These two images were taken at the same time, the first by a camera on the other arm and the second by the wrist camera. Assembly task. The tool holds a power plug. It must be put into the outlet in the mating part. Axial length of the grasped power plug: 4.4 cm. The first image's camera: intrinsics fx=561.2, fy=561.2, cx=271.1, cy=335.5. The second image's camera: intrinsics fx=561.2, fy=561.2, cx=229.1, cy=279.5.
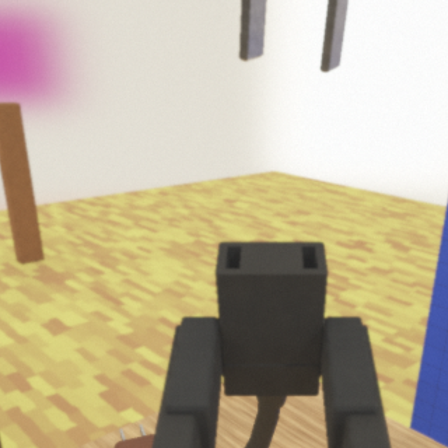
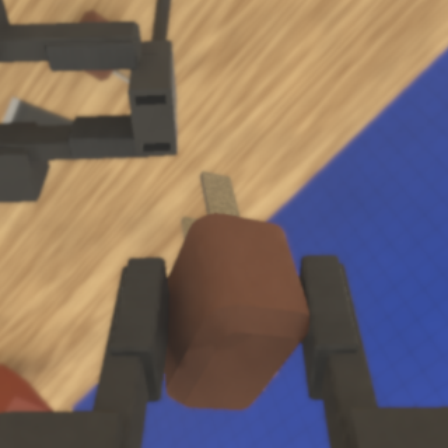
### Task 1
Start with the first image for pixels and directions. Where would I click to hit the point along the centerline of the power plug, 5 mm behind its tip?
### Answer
(293, 27)
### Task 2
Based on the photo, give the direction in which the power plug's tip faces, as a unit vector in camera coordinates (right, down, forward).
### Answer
[-0.08, 0.82, 0.57]
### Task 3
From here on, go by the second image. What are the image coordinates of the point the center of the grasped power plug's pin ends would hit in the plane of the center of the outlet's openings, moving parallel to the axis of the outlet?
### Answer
(200, 132)
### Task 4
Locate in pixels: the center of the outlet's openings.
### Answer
(153, 124)
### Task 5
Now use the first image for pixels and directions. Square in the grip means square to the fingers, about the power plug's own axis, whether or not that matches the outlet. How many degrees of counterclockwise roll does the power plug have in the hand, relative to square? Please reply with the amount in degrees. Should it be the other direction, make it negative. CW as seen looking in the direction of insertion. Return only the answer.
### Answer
-22
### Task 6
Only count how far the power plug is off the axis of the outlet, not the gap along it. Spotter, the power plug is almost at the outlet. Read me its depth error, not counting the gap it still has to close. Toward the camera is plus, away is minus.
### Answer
-11 mm
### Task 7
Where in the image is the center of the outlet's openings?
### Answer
(271, 257)
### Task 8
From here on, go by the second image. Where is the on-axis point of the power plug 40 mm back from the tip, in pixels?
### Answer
(234, 354)
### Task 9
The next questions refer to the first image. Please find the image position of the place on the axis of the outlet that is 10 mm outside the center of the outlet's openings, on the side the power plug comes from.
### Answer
(271, 202)
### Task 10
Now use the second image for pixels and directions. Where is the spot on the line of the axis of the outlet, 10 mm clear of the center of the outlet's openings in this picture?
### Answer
(152, 146)
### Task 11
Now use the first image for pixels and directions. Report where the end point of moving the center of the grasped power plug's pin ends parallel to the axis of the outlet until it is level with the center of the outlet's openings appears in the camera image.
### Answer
(286, 224)
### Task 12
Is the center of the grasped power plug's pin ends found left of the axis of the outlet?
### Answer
No
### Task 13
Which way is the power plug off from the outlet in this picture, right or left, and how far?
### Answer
Right, 3 mm
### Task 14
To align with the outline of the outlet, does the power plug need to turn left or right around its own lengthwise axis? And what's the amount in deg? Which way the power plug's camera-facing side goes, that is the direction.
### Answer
Right, 22 degrees
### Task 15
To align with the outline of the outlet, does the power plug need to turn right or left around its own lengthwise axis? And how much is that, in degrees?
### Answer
Right, 22 degrees
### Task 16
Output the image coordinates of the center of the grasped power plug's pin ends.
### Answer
(289, 64)
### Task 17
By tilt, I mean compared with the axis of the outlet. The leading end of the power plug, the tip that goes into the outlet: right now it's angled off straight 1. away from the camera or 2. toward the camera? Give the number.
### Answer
2
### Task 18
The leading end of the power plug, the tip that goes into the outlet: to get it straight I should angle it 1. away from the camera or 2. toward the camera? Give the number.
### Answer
1
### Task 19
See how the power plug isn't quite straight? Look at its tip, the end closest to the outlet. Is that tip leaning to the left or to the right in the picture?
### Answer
Left
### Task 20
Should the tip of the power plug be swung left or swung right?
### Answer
It should be swung right.
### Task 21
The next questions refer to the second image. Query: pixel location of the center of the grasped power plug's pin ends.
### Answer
(204, 198)
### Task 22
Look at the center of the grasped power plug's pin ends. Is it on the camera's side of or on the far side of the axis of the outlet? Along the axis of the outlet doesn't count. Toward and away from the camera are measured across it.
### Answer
Far side
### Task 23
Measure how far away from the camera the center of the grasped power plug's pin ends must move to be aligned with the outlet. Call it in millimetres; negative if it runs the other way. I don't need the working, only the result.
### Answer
-2
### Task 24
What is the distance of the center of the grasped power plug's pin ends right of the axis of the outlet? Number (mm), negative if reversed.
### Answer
+11
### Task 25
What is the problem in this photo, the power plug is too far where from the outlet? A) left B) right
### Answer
B
